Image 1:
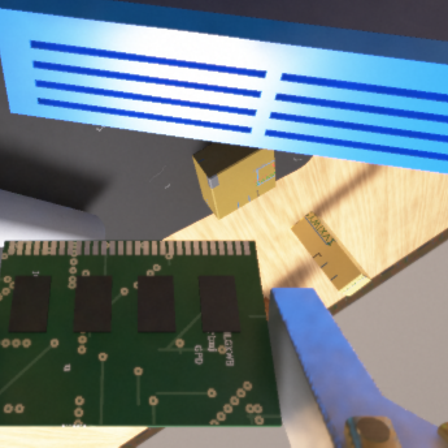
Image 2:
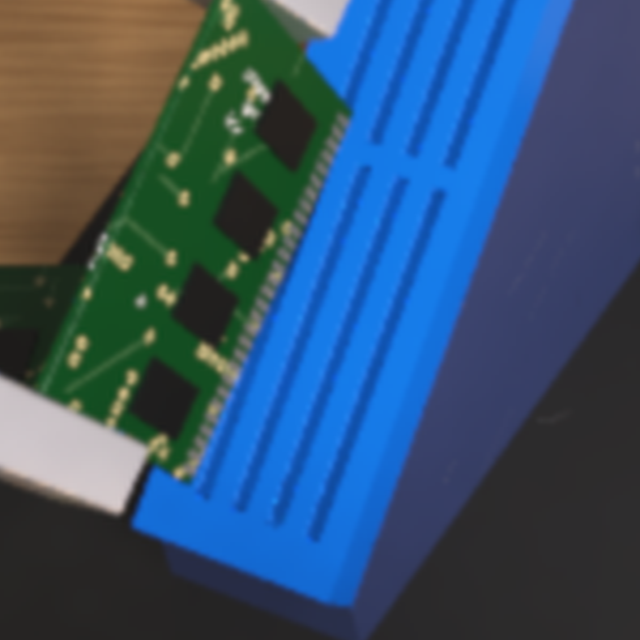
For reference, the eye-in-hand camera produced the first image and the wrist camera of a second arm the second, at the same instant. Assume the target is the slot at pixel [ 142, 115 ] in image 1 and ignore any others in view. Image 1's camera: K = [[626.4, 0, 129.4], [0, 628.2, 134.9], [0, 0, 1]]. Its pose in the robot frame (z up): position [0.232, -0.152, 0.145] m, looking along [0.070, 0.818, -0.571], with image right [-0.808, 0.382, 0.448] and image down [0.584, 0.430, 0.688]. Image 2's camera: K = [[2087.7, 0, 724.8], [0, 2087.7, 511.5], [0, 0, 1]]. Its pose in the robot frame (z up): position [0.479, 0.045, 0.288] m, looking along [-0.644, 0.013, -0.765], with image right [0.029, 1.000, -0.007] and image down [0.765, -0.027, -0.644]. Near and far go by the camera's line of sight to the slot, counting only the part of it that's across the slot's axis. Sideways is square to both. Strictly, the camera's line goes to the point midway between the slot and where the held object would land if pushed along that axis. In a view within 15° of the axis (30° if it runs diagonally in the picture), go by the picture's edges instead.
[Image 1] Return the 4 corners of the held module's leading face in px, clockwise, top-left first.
(8, 239), (251, 239), (250, 243), (9, 243)
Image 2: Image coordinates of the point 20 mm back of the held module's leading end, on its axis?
(210, 242)
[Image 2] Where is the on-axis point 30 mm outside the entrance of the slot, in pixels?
(292, 327)
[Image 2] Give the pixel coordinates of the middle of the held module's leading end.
(269, 295)
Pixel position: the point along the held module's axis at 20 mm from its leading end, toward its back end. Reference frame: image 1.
(129, 320)
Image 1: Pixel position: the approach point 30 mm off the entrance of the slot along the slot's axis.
(125, 202)
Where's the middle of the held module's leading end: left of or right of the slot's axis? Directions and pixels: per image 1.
right
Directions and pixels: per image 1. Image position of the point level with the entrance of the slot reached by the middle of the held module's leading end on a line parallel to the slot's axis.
(153, 118)
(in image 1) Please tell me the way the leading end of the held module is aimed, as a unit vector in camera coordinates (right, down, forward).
[0.00, -0.76, 0.65]
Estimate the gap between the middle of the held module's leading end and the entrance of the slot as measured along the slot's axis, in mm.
40.6
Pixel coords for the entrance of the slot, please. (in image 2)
(375, 363)
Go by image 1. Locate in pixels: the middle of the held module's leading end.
(129, 241)
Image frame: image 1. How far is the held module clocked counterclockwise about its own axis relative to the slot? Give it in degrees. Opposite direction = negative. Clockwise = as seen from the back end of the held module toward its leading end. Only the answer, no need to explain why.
+1.3
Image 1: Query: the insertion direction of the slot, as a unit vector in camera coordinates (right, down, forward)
[0.16, -0.75, 0.64]
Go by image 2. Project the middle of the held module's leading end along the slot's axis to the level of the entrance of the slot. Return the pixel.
(384, 347)
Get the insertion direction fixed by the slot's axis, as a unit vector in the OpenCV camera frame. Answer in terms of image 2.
[0.26, 0.11, 0.96]
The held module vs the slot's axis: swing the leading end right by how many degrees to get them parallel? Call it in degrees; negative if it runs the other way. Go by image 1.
+9.4
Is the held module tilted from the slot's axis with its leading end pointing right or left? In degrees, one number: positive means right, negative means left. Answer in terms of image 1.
-9.4
